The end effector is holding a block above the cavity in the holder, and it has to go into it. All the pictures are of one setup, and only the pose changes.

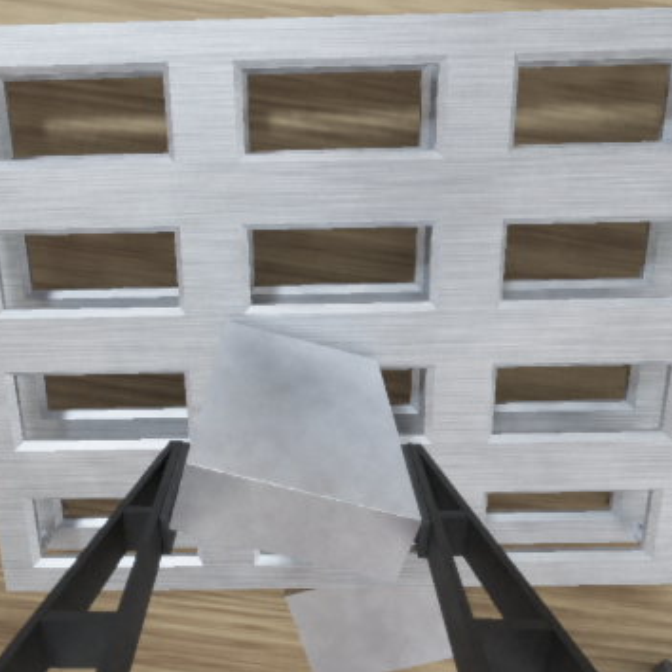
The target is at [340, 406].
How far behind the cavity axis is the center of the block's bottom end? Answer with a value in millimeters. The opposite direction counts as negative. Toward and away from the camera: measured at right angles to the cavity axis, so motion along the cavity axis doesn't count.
-16.4
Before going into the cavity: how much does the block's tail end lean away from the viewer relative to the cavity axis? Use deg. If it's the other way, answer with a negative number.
4
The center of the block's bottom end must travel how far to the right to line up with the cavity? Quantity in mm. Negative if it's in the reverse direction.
12.1
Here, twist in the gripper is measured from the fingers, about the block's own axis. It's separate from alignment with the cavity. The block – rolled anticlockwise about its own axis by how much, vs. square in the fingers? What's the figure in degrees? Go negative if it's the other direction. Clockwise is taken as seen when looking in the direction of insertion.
-16
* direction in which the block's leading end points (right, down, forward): [0.02, -0.31, 0.95]

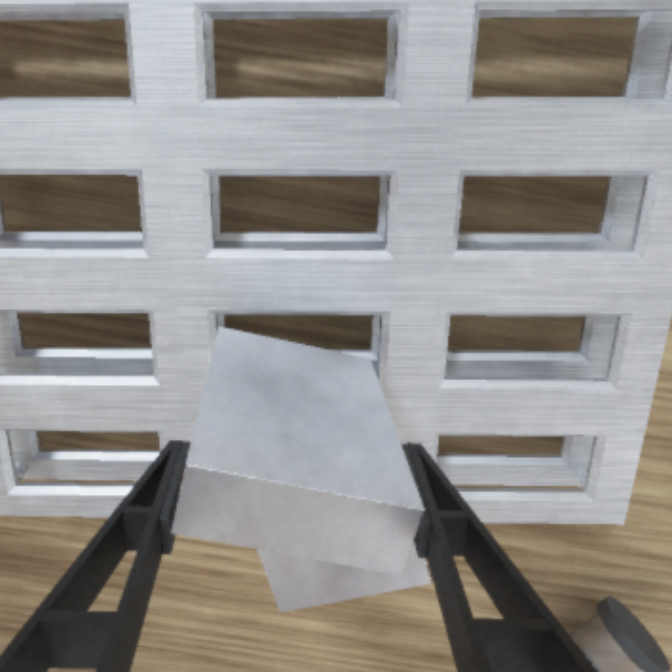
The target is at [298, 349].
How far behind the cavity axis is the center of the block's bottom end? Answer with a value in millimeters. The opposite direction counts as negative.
-0.5
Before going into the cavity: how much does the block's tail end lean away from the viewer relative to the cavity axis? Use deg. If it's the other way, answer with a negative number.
-1
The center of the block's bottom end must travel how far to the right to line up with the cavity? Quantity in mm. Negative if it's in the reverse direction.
2.9
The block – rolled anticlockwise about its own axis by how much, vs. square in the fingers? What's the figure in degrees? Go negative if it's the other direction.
-13
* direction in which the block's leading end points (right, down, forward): [-0.01, -0.29, 0.96]

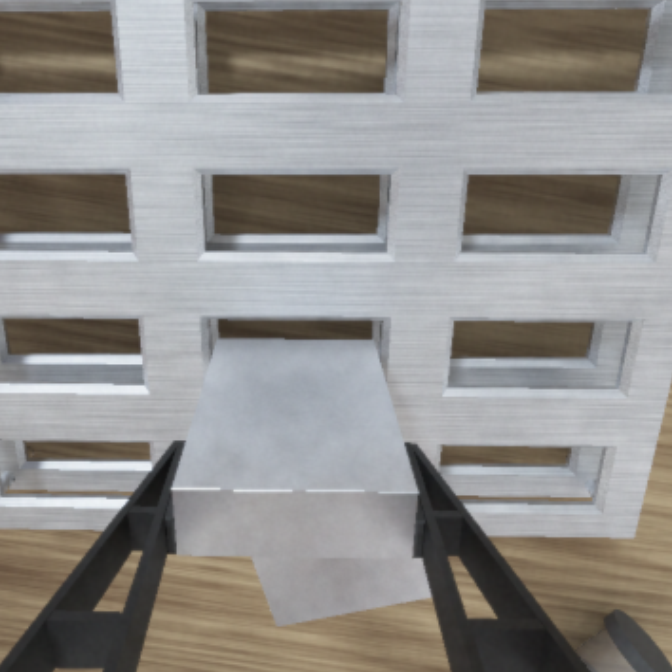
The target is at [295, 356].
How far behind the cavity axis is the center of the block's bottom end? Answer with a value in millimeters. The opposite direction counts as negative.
0.0
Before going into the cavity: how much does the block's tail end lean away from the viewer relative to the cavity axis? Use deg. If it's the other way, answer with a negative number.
0
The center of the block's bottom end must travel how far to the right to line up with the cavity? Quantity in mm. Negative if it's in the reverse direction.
0.0
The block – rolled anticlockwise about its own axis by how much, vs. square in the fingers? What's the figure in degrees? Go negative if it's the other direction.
0
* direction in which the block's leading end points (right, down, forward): [0.02, -0.31, 0.95]

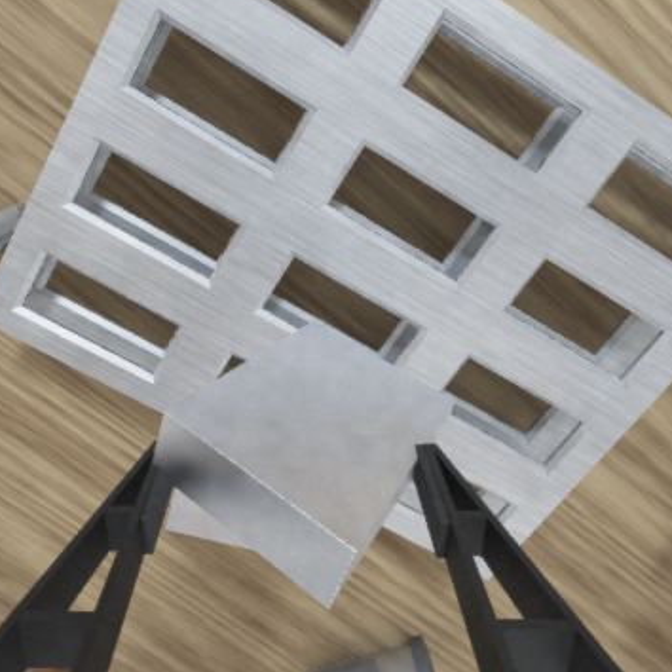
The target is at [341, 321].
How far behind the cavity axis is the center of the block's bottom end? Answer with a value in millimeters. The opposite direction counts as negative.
2.7
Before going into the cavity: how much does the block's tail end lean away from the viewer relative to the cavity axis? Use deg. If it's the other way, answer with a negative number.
-11
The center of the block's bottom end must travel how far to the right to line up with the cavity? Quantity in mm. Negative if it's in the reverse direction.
-5.3
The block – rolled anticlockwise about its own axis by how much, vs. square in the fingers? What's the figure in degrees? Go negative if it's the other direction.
-19
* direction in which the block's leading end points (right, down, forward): [0.52, -0.21, 0.83]

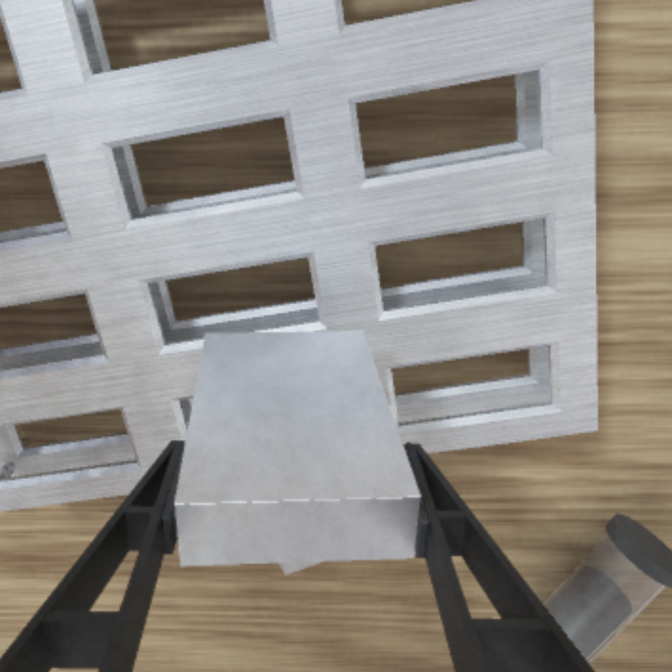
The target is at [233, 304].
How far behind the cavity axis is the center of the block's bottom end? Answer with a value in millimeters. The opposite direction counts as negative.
5.4
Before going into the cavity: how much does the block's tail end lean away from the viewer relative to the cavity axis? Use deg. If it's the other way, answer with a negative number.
3
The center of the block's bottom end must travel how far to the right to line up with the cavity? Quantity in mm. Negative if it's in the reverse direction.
-17.8
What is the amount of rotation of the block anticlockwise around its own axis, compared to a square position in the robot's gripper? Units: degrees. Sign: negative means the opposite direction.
0
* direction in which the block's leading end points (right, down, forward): [-0.04, -0.38, 0.93]

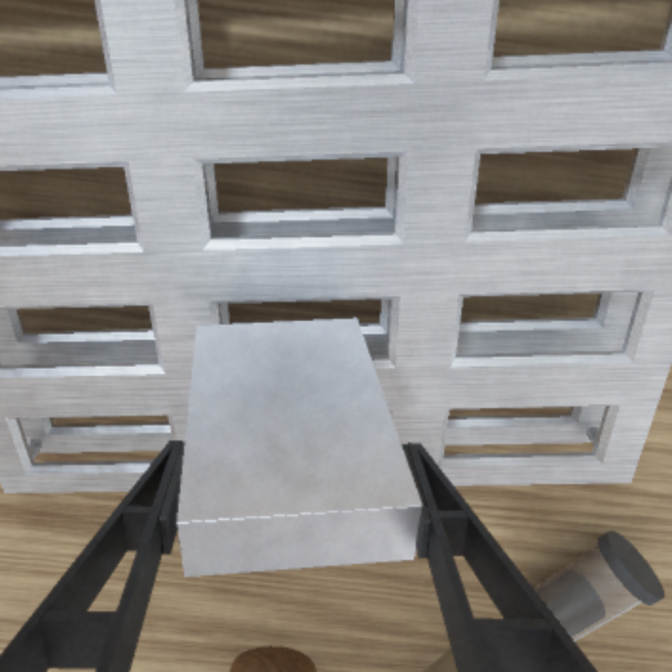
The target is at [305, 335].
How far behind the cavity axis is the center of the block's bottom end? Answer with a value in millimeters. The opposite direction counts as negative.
-3.3
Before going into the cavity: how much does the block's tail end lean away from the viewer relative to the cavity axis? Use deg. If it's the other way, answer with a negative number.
0
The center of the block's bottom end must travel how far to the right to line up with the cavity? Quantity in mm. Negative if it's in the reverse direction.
8.2
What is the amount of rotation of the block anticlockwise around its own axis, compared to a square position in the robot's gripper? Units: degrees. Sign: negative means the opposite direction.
0
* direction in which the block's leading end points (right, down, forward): [-0.08, -0.47, 0.88]

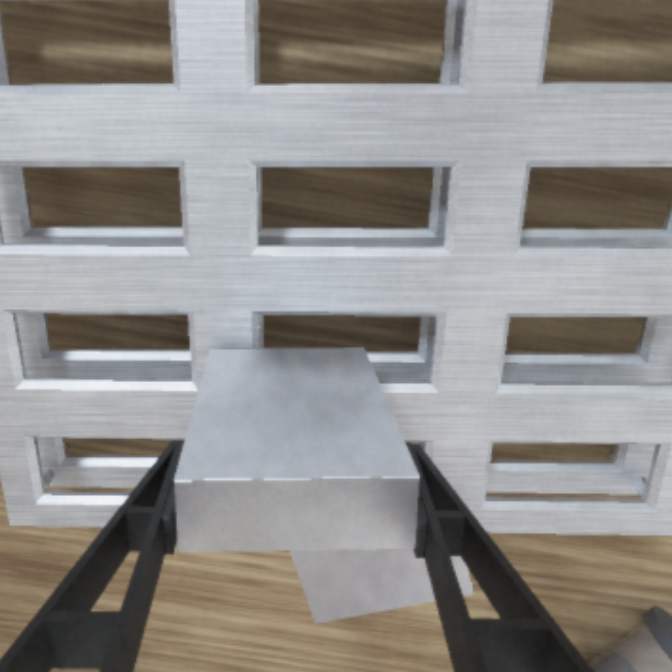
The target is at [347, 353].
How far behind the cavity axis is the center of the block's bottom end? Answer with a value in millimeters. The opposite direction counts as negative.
4.2
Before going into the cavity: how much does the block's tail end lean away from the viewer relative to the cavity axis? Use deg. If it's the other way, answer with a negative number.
-5
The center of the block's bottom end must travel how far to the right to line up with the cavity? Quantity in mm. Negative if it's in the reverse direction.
18.2
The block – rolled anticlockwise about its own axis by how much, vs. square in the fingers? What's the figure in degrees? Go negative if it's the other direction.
0
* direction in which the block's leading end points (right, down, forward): [-0.02, -0.24, 0.97]

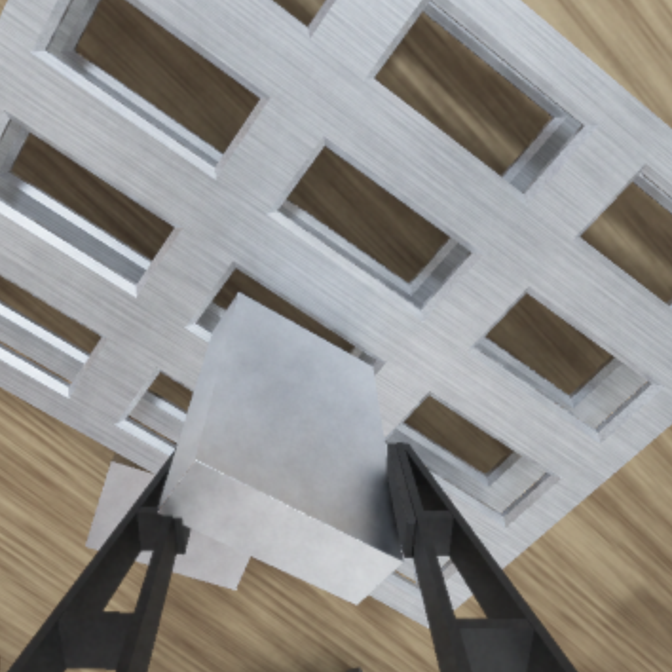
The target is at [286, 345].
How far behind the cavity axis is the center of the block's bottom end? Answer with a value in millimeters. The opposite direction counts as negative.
-2.3
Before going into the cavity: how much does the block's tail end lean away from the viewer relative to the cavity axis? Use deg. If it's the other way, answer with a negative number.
4
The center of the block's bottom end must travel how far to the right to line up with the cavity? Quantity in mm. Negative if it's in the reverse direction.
-2.1
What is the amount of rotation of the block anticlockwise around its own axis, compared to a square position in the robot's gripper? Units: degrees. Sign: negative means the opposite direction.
-32
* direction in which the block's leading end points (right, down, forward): [0.05, -0.42, 0.90]
